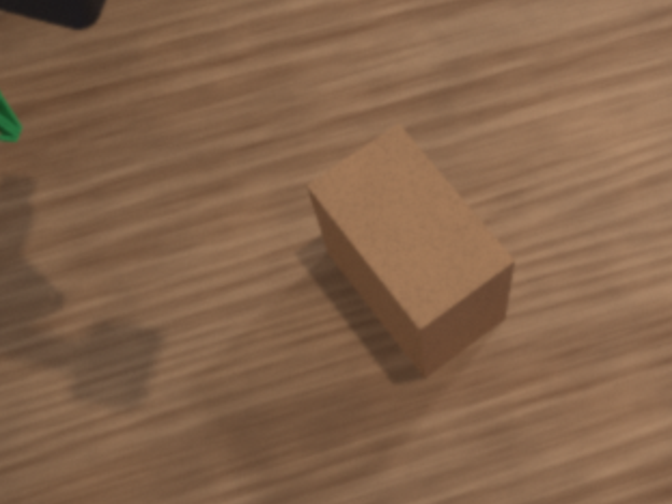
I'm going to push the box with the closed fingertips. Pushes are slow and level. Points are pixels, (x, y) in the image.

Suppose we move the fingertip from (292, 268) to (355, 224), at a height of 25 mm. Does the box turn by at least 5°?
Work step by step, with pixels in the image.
In the image, it goes mostly right.
The center of mass is at (412, 256). Projected to the push's height, it's at (413, 267).
The push's line passes above the center of mass.
Pushing right, above the center of mass, turns it clockwise.
Answer: Yes.
